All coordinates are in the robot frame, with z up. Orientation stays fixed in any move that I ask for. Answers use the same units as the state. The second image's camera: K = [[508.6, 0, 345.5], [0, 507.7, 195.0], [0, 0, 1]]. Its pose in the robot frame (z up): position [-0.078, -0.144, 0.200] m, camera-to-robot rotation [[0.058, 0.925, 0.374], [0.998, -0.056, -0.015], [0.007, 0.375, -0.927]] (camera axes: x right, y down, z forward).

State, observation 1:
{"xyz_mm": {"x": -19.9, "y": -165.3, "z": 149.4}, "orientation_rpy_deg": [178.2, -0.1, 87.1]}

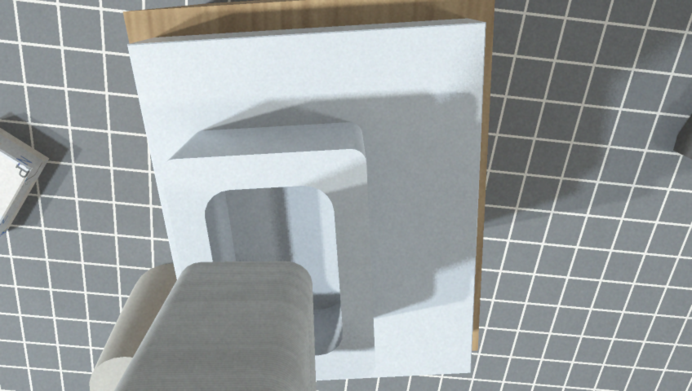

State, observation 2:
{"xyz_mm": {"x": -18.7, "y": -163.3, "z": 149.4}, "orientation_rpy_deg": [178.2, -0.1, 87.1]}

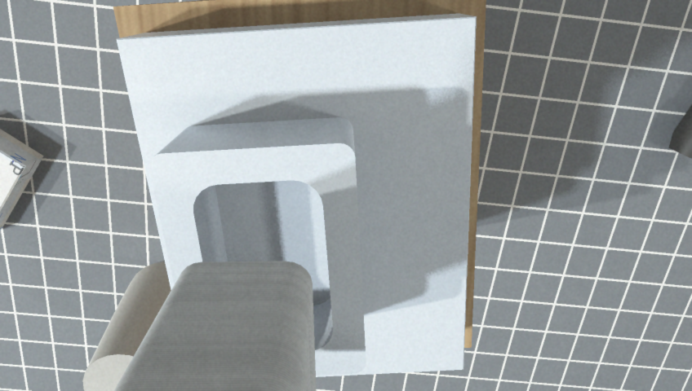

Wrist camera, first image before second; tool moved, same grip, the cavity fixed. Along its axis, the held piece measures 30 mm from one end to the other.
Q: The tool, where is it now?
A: {"x": -18.7, "y": -163.3, "z": 149.4}

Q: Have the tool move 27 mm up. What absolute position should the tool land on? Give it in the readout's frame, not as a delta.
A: {"x": -18.7, "y": -163.3, "z": 176.4}

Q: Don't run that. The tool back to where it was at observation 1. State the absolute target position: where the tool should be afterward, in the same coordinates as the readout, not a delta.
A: {"x": -19.9, "y": -165.3, "z": 149.4}

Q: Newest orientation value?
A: [178.2, -0.1, 87.1]
